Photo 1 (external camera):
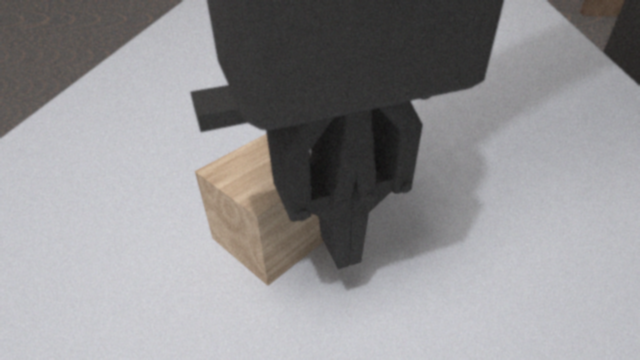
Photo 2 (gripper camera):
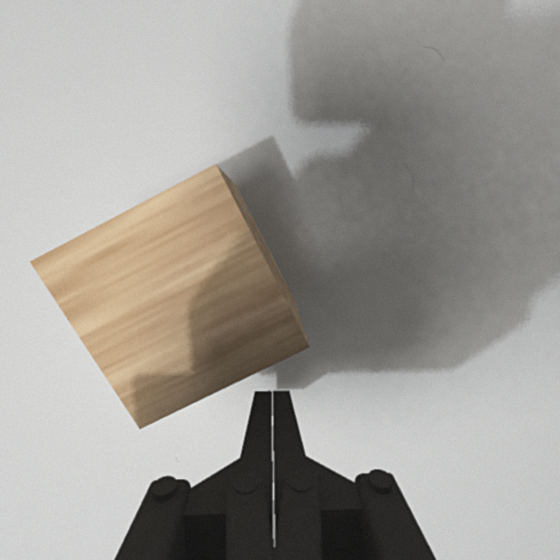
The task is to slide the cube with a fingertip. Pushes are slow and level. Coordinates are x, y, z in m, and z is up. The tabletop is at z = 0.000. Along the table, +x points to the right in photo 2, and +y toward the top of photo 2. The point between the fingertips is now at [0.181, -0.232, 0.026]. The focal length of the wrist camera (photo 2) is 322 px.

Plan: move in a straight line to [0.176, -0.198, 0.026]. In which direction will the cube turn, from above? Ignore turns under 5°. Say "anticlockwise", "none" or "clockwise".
anticlockwise

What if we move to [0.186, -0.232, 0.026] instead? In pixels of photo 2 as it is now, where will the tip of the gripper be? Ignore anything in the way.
[291, 421]

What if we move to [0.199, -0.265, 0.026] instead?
[327, 510]
